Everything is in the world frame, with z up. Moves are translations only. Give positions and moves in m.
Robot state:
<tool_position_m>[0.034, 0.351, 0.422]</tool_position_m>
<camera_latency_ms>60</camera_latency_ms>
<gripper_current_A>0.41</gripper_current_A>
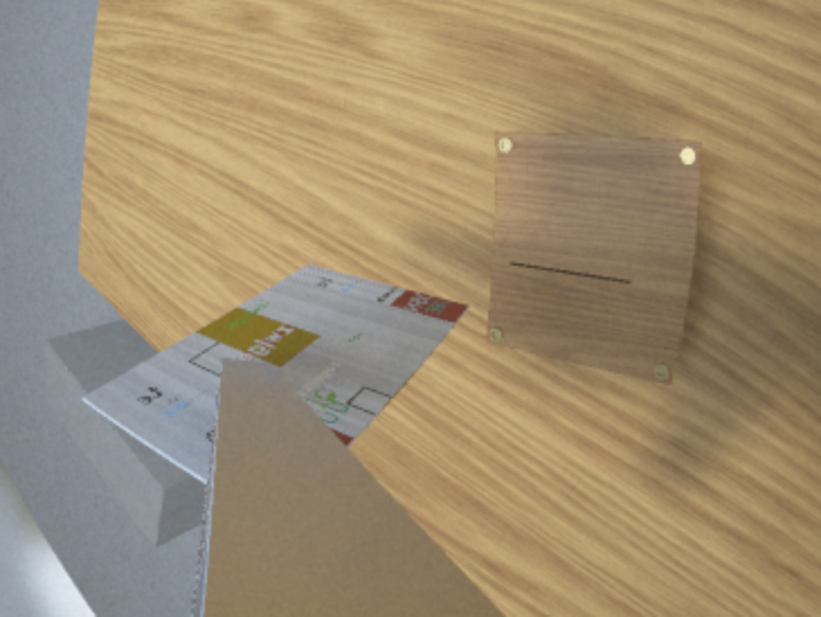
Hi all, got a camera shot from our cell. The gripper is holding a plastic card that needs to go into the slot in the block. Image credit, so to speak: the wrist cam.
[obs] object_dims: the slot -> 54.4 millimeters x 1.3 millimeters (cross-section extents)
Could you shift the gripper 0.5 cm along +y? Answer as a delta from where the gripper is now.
[0.000, 0.005, 0.000]

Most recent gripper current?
0.41 A
